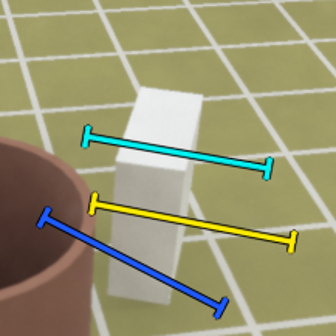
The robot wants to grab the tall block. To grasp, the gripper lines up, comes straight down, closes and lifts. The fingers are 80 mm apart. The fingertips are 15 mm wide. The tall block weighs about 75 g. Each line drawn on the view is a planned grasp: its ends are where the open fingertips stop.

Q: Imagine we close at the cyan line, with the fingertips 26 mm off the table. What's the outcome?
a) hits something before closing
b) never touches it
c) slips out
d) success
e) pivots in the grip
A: b
